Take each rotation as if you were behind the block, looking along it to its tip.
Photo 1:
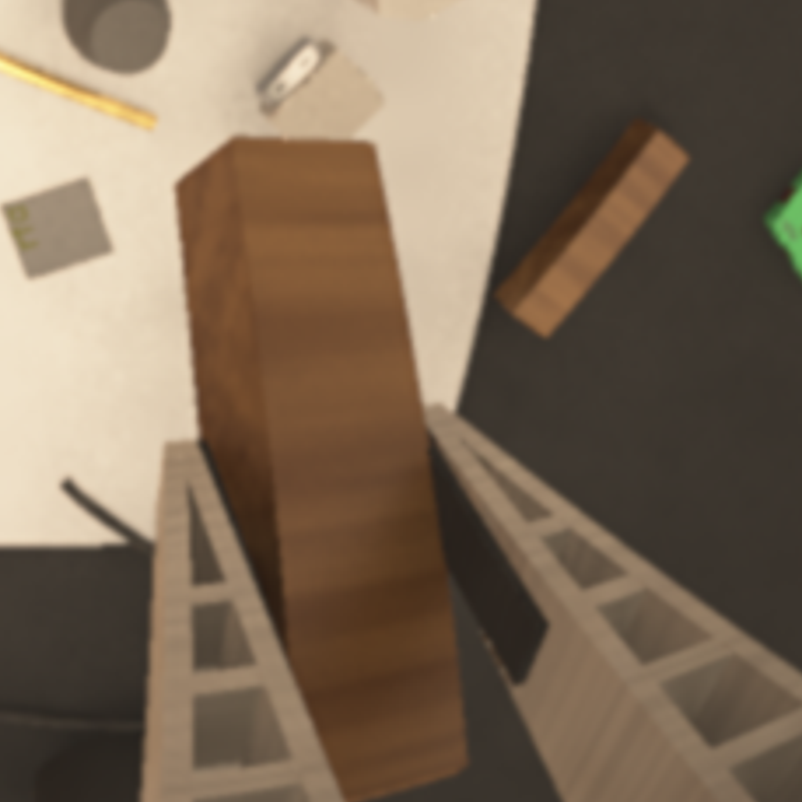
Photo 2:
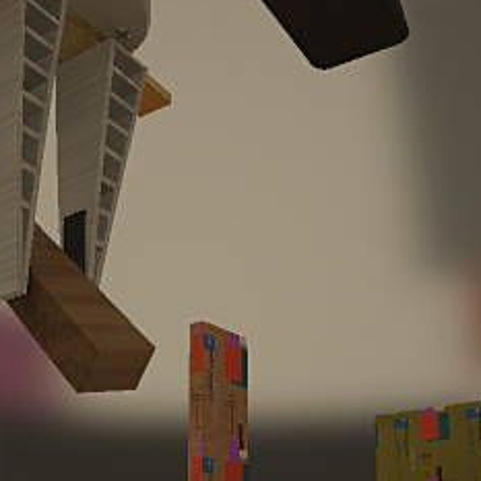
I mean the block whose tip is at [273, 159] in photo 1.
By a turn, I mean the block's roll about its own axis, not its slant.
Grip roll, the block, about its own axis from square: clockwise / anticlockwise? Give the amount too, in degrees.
16.7° clockwise
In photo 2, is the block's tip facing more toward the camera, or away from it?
toward
